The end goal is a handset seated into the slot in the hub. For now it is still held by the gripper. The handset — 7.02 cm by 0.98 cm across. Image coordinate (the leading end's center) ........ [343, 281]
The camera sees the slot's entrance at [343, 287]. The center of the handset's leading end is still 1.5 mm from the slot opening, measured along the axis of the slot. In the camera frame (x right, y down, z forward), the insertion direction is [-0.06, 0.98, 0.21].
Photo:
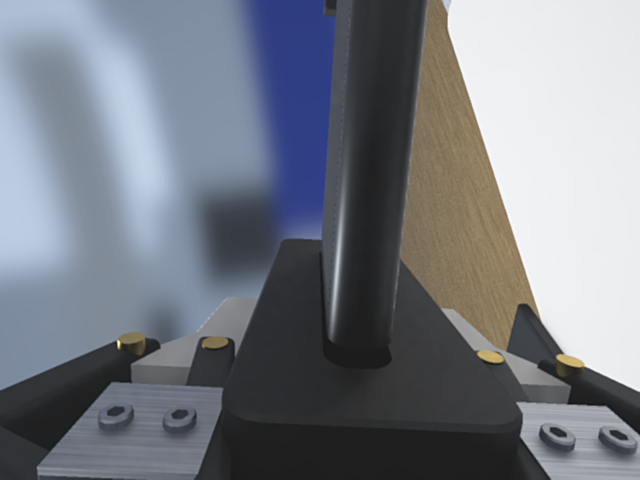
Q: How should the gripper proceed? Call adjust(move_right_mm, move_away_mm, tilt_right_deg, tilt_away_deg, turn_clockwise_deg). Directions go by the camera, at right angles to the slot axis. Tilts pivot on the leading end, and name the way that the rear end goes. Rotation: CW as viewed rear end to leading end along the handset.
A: adjust(0.0, 0.0, 0, 0, 0)
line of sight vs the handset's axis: 72°
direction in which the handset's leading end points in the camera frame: [-0.06, 0.98, 0.21]
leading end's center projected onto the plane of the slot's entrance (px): [343, 287]
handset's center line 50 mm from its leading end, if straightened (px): [362, 47]
